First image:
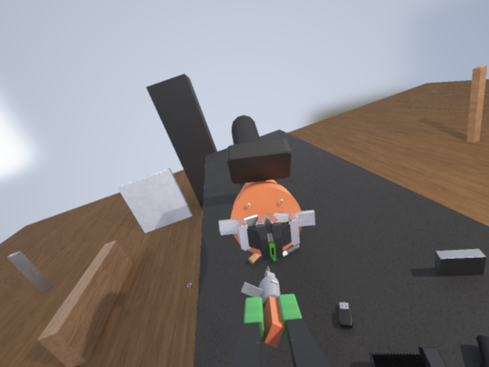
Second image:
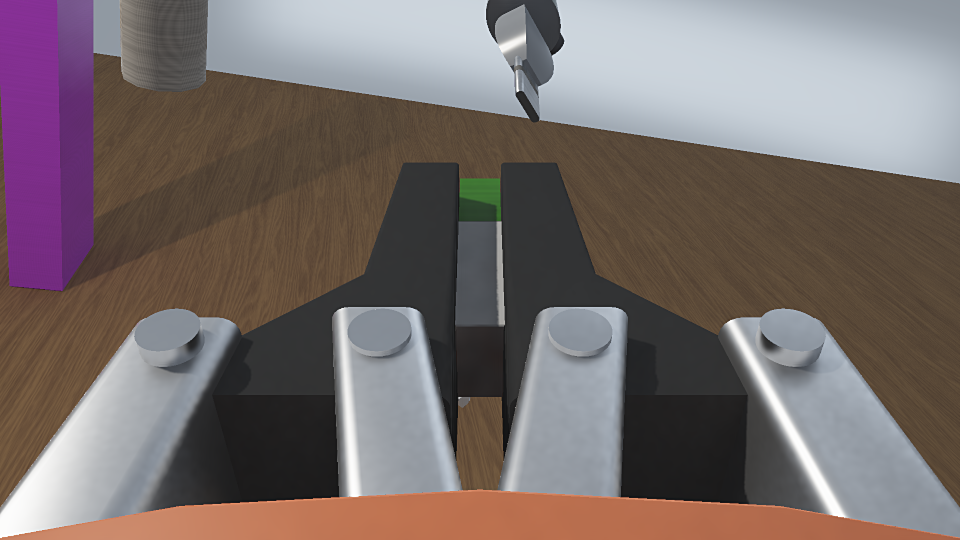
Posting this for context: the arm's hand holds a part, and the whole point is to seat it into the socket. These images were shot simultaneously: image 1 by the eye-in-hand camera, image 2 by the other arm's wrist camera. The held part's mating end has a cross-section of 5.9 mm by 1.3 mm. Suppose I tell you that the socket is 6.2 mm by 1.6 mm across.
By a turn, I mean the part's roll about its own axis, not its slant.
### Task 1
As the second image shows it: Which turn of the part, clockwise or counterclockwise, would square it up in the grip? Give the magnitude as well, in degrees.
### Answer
28.9° clockwise
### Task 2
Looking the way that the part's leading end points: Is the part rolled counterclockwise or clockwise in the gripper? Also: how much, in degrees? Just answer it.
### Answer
28.9° clockwise
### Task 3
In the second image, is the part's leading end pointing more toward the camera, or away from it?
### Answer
toward
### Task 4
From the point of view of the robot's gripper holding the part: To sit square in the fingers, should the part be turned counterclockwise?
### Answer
yes
